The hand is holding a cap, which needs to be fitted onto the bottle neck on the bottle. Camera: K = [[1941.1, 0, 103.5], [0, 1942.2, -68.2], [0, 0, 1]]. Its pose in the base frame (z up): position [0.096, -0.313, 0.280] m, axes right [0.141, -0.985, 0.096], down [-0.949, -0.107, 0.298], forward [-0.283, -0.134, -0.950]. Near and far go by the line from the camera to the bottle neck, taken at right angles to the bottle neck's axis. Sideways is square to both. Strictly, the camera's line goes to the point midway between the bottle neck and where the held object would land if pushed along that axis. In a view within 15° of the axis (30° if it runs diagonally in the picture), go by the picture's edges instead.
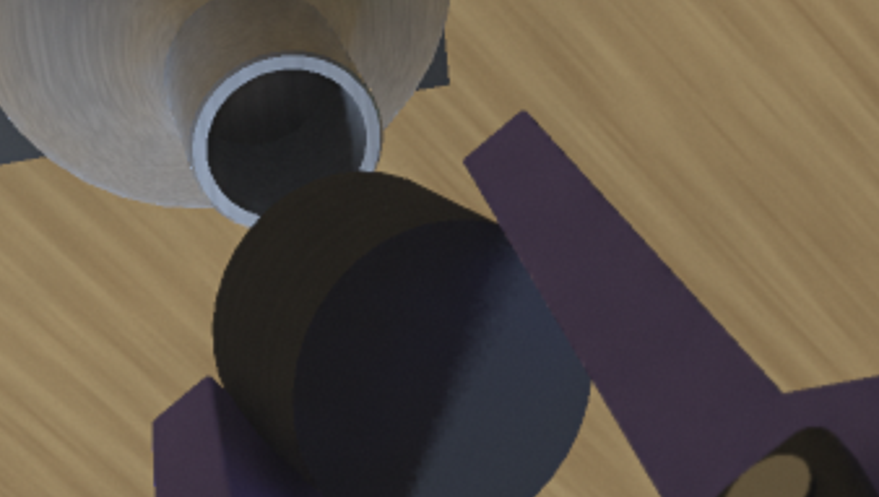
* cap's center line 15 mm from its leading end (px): x=437, y=376
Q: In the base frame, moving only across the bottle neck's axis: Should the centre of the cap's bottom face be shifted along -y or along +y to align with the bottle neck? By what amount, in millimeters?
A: -y, 0.9 mm
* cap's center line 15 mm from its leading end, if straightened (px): x=396, y=418
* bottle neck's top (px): x=286, y=144
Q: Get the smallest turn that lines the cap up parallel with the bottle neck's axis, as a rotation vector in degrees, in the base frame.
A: [-10, -13, 0]
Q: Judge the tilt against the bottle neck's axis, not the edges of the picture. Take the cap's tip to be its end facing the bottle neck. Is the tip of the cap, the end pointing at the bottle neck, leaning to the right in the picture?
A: No
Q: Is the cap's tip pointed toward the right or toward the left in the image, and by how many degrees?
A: Toward the left, 15°
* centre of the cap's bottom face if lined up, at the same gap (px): x=363, y=310
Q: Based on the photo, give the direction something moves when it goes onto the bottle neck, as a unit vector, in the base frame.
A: [0.00, 0.00, -1.00]
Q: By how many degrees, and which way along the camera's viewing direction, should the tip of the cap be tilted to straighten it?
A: 6° toward the camera
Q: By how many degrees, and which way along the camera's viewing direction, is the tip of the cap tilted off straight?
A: 6° away from the camera
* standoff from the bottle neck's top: 32.8 mm
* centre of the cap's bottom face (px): x=350, y=317
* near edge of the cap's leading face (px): x=289, y=191
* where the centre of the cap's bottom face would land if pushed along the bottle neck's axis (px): x=276, y=150
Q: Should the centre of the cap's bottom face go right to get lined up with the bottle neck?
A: yes
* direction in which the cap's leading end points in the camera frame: [-0.29, -0.10, 0.95]
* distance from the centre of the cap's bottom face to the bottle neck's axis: 1.1 mm
